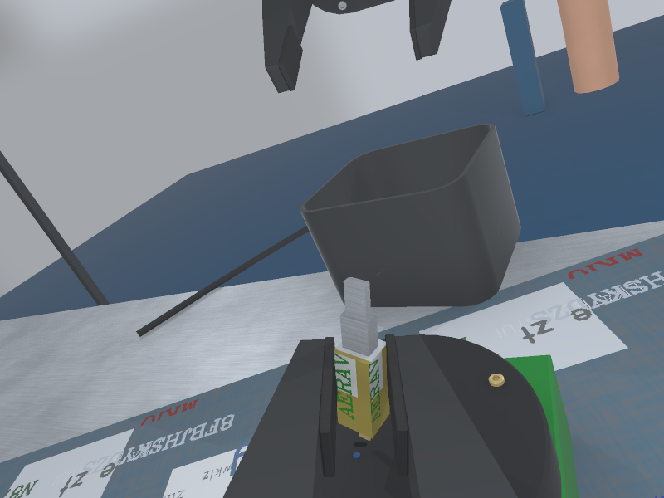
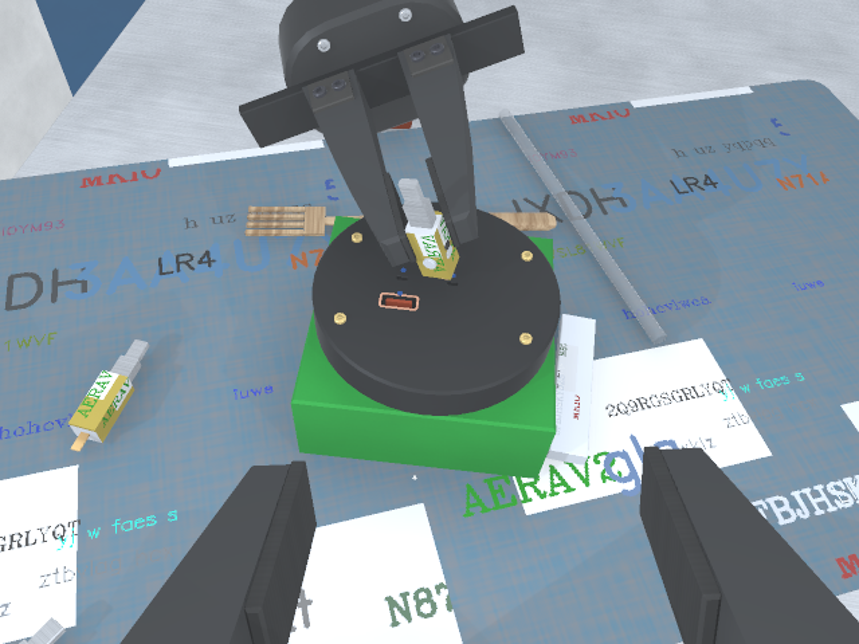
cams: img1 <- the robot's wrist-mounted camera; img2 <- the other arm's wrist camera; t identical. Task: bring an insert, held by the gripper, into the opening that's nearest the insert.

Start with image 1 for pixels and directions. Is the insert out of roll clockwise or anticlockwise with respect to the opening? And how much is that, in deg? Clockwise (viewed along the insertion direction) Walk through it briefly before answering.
Across its bottom, its midline runs from (359, 434) to (370, 439)
Matched to the opening, that would run from (359, 436) to (371, 438)
So it's rolled about 14° clockwise
So: 14 deg clockwise
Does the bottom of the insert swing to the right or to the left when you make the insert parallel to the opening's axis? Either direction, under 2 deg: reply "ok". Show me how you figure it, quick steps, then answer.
Bottom at (365, 437)
50 mm back along its center line: (356, 289)
If it were straight, that would be at (294, 300)
The difference has a component of 59.2 px to the right
At about 4.07 px/mm, that's 59.2 / 4.07 = 14.5 mm
Its tail end leans asin(14.5 / 50) = 17° that way, so its bottom points to the left
So: right
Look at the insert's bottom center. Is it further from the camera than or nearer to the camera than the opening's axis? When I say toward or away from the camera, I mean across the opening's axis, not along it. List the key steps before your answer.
Image 1: bottom at (365, 437), opening at (360, 444)
Image 2: bottom at (445, 278), opening at (452, 283)
Let g be the gap along the axis, d the offset away from image 1's camera, and s the offset to the right in image 1
s ≈ 2.2 mm
In image 1 it looks 0.9 mm out along the axis: 0.71 g + 0.71 d - 0.01 s = 0.9
In image 2 it looks 1.6 mm out along the axis: 0.65 g - 0.59 d - 0.48 s = 1.6
Solving: g = 2.8 mm, d = -1.5 mm
So: nearer
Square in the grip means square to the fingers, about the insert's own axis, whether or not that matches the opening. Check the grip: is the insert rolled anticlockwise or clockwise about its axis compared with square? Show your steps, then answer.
Across its bottom, its midline runs from (359, 434) to (370, 439)
Square in the fingers, that would run from (358, 437) to (371, 437)
So it's rolled about 32° clockwise
So: clockwise
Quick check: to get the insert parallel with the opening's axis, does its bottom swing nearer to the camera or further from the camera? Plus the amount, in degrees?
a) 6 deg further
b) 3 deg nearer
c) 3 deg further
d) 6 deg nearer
d
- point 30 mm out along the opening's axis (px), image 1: (320, 369)
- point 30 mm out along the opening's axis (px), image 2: (459, 227)
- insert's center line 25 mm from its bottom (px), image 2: (429, 236)
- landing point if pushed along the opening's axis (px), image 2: (445, 283)
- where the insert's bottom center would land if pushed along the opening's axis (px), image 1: (368, 443)
